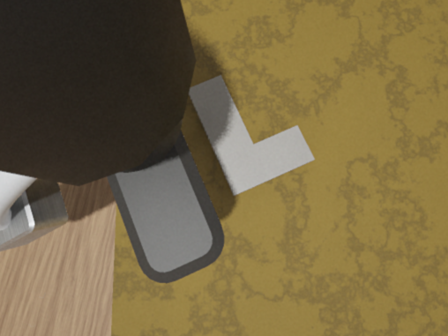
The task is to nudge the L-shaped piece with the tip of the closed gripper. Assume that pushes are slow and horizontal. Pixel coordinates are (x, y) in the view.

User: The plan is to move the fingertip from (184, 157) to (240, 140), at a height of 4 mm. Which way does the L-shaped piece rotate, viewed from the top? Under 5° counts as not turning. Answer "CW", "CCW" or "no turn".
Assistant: no turn
